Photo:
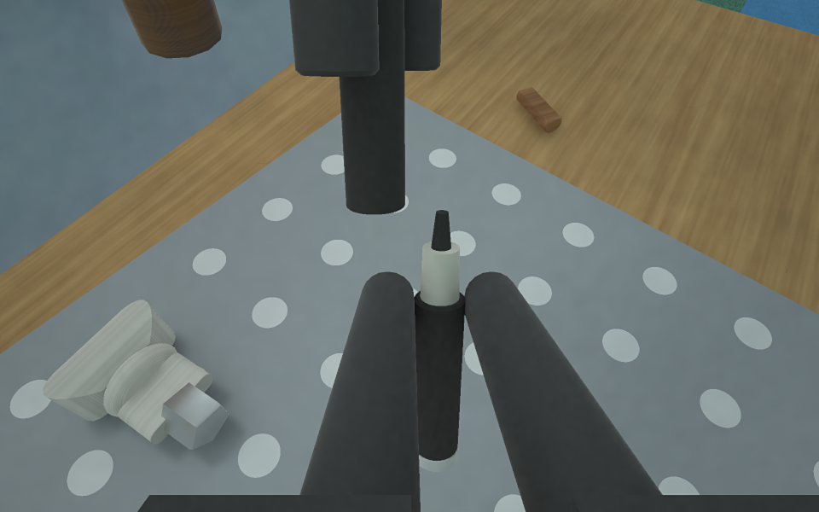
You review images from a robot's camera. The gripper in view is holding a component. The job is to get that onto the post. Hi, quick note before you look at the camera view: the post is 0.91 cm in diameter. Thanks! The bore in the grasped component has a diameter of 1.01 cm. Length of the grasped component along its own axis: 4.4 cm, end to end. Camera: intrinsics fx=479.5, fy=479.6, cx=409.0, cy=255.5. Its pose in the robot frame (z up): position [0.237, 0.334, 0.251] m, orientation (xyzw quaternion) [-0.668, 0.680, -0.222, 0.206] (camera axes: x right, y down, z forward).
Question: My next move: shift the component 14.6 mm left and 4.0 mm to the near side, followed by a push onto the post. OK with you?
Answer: No. That move goes the wrong way. Move the component 14.6 mm right and 4.0 mm to the near side. Then slide it straight on.

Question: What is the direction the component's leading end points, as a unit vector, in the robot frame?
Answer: [-0.52, 0.00, -0.85]

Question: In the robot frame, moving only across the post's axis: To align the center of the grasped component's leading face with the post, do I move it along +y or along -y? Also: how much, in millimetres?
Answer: -y, 14.5 mm

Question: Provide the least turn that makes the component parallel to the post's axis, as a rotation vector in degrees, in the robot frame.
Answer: [0, 0, 0]

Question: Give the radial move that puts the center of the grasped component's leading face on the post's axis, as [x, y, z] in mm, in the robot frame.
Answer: [-3.7, -14.5, 2.3]
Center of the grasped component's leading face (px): (375, 205)
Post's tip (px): (442, 211)
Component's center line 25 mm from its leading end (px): (372, 87)
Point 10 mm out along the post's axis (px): (443, 165)
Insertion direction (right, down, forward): [0.00, 0.92, 0.40]
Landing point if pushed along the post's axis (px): (375, 206)
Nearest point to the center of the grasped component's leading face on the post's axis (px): (442, 211)
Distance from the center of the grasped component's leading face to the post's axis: 15.1 mm
